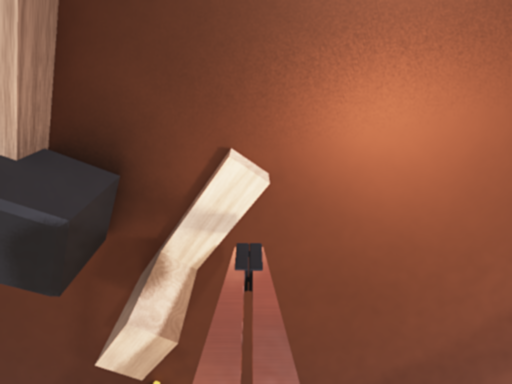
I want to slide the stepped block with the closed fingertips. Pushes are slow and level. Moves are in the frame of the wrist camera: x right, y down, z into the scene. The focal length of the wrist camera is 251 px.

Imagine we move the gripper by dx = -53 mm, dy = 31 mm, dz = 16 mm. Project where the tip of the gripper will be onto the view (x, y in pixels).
(159, 298)

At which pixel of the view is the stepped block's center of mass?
(171, 277)

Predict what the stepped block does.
It slides along with almost no turn.

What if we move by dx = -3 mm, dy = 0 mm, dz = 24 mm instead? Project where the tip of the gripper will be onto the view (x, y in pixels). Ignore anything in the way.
(245, 244)

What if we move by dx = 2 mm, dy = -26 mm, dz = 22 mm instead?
(252, 202)

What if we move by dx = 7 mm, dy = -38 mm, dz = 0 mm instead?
(261, 182)

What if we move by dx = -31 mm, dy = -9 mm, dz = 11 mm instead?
(194, 232)
